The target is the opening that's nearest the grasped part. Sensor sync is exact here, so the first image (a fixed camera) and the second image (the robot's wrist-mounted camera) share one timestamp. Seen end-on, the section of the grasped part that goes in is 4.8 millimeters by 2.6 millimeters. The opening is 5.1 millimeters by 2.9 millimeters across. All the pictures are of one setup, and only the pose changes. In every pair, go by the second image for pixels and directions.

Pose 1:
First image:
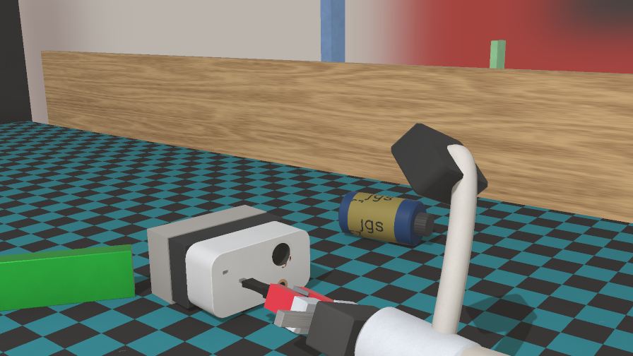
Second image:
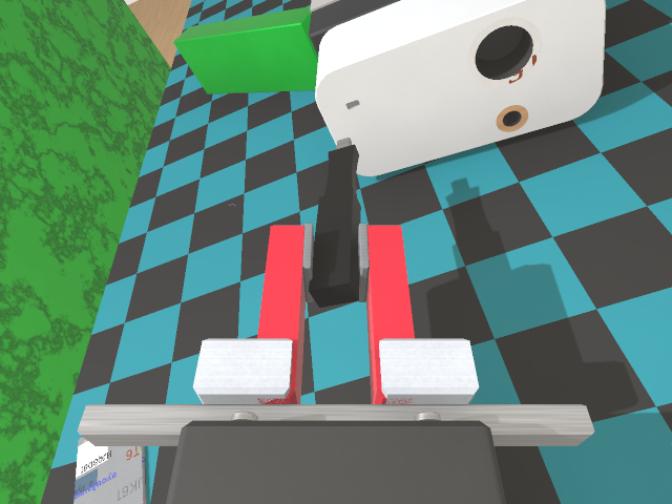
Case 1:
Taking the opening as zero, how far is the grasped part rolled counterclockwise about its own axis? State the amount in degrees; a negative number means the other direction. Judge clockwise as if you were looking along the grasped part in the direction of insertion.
-1
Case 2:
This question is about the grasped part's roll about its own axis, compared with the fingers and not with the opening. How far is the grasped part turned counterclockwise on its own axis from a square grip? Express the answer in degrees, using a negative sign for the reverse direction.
21
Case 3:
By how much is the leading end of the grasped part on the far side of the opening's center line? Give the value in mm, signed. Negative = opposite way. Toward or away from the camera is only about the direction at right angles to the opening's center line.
0

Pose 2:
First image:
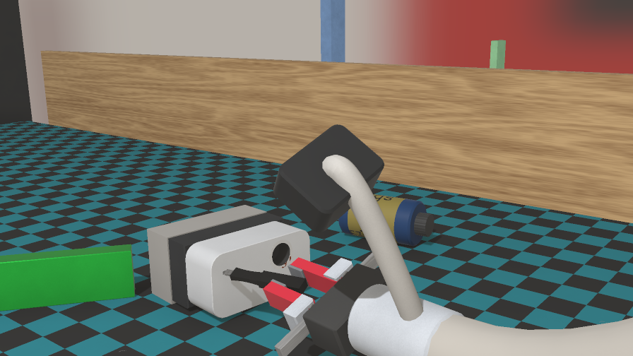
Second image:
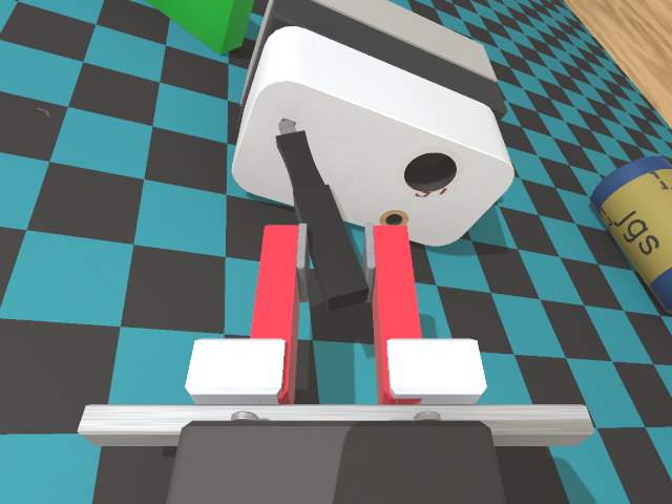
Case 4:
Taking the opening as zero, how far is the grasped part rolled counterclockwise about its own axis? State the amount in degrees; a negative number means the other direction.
23
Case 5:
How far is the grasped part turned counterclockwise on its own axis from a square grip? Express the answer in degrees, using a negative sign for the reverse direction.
-1
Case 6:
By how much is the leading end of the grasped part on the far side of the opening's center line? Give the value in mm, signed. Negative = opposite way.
-1

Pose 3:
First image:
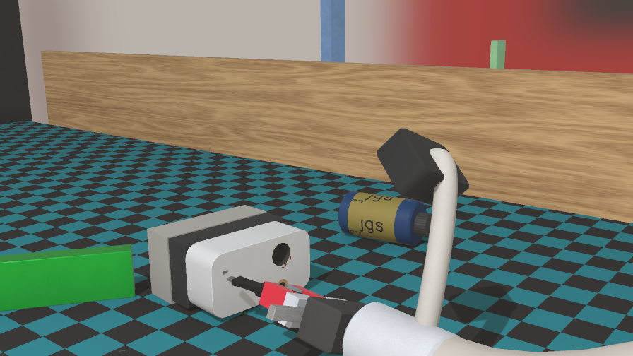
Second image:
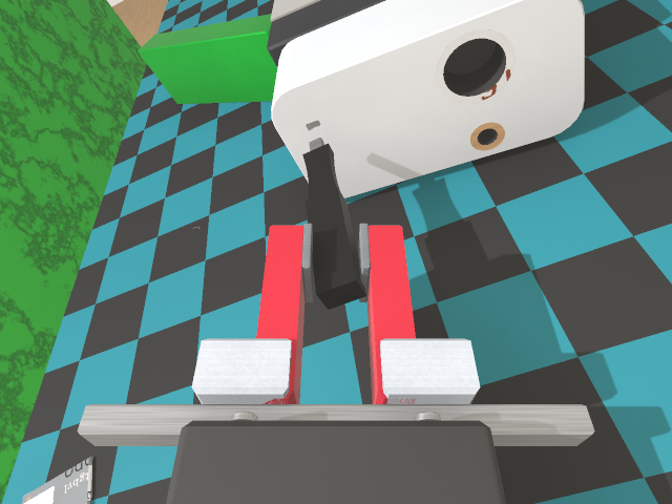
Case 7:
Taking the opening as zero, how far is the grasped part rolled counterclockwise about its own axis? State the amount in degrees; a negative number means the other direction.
1
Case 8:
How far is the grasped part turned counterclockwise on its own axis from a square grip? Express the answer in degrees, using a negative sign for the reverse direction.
23
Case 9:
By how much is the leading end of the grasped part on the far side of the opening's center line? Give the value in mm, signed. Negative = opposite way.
3
